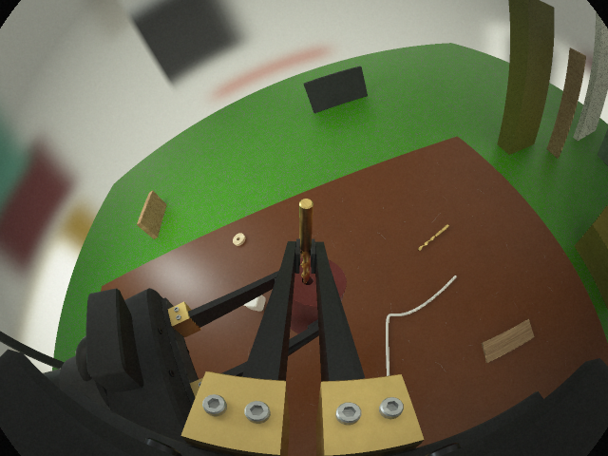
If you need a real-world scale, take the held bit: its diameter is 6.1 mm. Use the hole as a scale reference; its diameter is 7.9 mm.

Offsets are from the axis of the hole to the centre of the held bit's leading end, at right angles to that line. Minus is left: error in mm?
-1.8 mm
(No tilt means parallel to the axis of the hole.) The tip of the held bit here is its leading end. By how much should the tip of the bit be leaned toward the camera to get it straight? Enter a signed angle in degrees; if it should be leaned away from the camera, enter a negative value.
15°
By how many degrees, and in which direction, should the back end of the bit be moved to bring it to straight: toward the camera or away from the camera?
15°, away from the camera
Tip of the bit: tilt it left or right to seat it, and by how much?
Left by 2°
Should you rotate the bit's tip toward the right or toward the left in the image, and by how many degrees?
Toward the left, 2°
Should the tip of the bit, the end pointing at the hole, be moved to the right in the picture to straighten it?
No
